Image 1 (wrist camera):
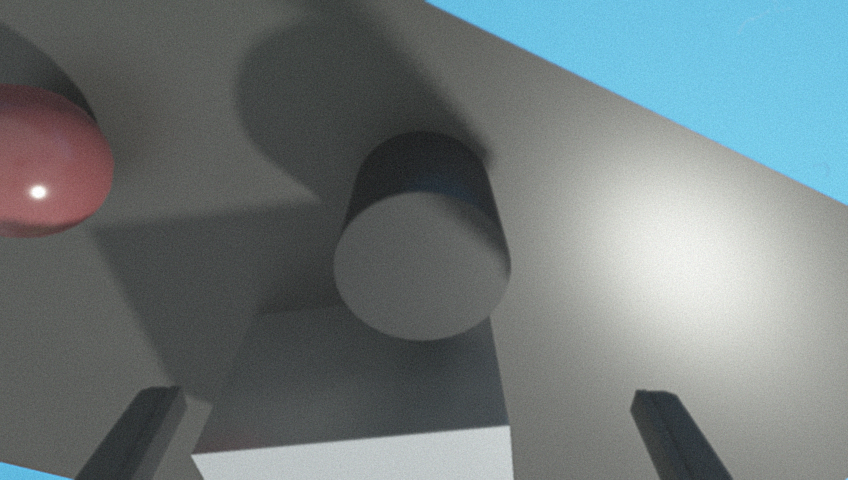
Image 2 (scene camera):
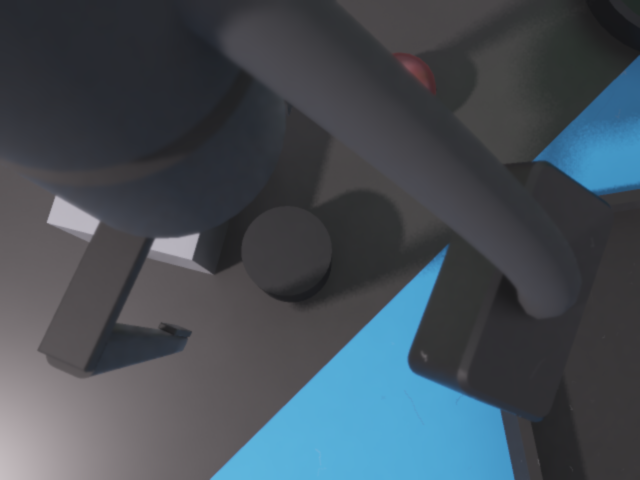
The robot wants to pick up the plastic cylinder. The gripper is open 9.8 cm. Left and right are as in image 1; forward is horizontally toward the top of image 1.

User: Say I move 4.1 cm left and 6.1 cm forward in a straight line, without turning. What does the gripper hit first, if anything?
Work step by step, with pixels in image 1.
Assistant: Path of the gripper's tip: [409, 397] to [149, 126]
Height above the table: 5.3 cm to 5.3 cm
Nothing is in the way.
Answer: Nothing
